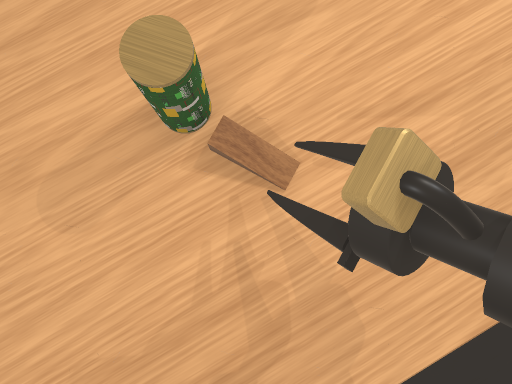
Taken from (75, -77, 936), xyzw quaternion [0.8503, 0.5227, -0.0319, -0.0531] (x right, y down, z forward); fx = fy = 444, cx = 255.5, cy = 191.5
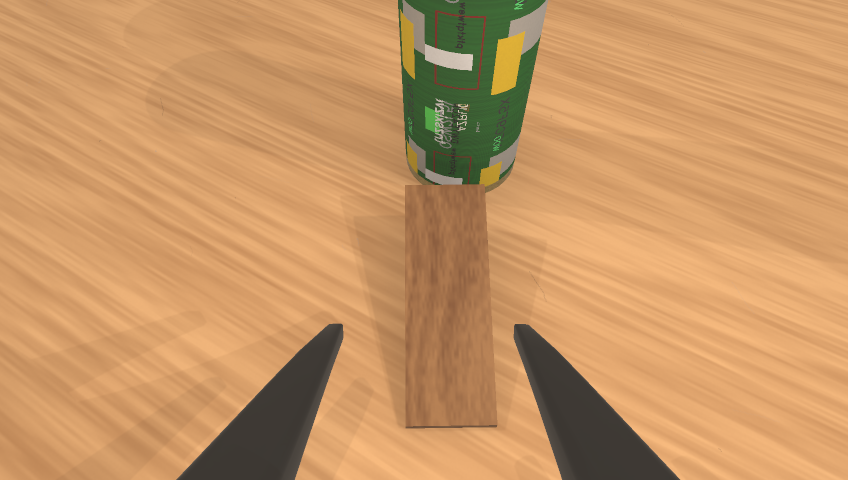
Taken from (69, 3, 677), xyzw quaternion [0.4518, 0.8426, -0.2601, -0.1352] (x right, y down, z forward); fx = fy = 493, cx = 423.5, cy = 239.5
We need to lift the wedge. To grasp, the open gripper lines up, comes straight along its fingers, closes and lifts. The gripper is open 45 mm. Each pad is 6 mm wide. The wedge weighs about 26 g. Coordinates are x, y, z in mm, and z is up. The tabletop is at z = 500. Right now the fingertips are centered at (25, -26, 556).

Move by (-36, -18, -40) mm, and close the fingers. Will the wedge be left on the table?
No.

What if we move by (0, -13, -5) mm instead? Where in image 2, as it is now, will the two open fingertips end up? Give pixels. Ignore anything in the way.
(310, 315) and (470, 315)

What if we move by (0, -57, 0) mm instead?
(195, 233) and (344, 233)

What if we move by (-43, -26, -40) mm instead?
(375, 253) and (490, 253)
